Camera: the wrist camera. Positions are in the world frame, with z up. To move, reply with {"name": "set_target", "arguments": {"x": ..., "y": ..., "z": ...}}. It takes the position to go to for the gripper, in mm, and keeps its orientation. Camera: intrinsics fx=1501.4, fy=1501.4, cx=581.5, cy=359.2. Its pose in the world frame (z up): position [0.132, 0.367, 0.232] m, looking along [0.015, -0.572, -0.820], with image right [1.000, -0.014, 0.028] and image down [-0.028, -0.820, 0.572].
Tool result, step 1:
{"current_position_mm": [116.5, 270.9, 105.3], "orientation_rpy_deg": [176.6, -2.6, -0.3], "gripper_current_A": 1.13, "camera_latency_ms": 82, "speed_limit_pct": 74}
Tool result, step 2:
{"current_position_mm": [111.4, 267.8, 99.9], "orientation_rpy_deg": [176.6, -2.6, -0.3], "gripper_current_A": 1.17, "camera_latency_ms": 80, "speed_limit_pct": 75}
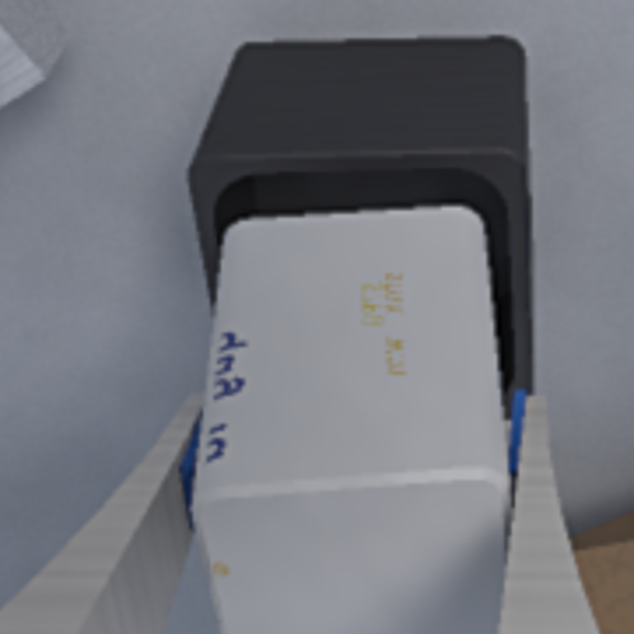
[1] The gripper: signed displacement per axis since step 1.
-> [-5.1, -3.1, -5.4]
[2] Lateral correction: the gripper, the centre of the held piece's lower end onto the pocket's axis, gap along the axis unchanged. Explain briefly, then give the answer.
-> Now at [111.4, 267.8, 99.9]
Move by [-0.6, -4.3, 0.0]
x: 111.4 - 0.6 = 110.8
y: 267.8 - 4.3 = 263.5
z: 99.9 + 0.0 = 99.9
Answer: {"name": "set_target", "arguments": {"x": 110.8, "y": 263.5, "z": 99.9}}
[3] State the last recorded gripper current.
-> 1.17 A
